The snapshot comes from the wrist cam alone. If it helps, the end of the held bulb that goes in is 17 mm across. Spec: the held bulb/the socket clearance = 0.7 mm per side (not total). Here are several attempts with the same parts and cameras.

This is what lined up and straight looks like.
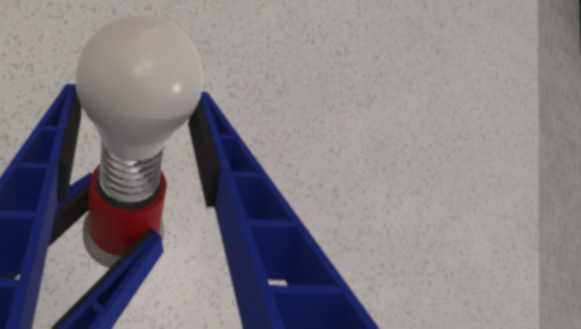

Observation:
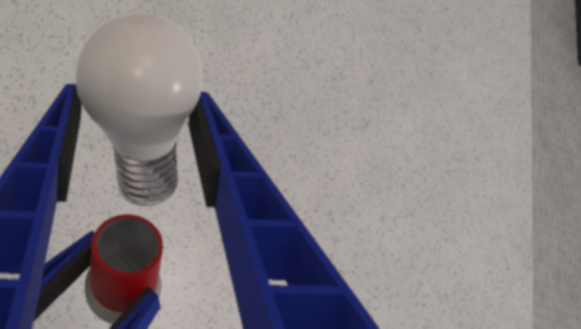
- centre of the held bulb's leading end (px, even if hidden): [148, 184]
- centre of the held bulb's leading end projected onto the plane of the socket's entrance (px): [140, 243]

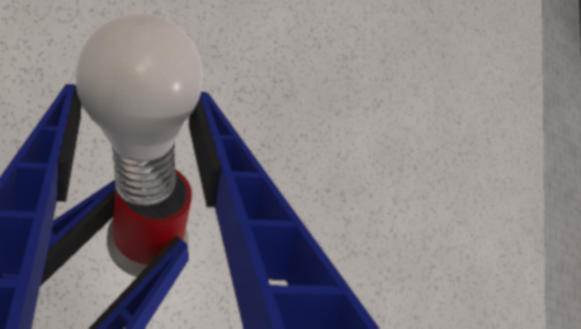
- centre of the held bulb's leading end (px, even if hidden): [145, 183]
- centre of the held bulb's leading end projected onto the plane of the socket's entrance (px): [144, 190]

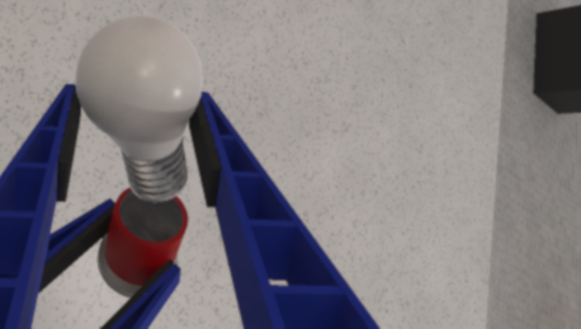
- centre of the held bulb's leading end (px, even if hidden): [158, 179]
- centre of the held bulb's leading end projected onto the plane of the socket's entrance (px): [151, 204]

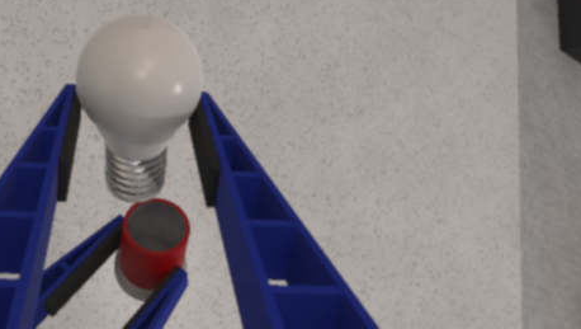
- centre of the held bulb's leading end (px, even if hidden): [134, 179]
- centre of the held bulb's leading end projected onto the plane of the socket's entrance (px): [127, 241]
